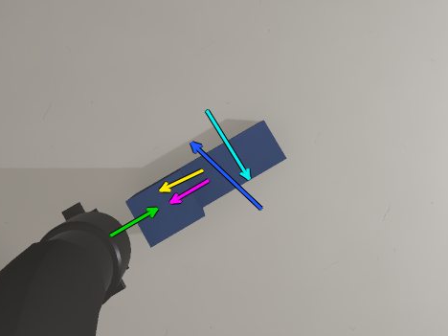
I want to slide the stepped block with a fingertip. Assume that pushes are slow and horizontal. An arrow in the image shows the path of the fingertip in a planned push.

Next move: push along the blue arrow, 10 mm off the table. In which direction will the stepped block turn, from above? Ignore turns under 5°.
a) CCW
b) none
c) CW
a
